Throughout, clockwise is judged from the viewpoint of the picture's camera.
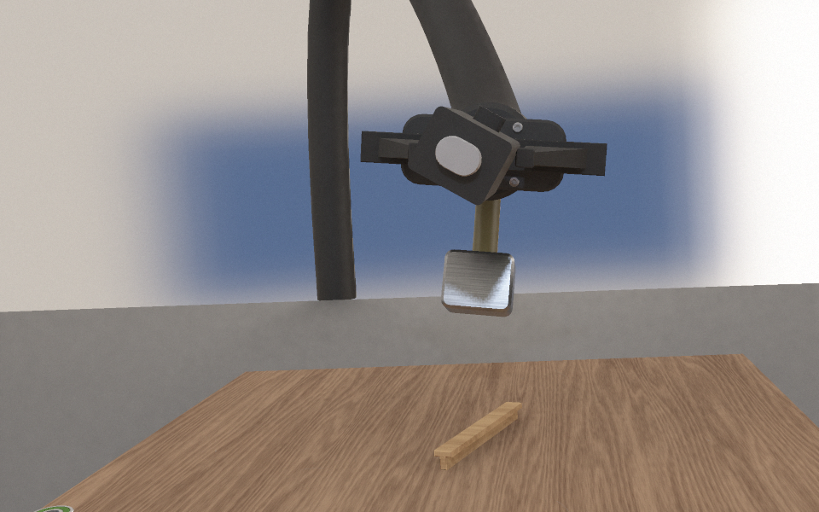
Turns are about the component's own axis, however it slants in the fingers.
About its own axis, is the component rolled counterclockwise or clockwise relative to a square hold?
clockwise
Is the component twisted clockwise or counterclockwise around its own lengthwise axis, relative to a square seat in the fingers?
clockwise
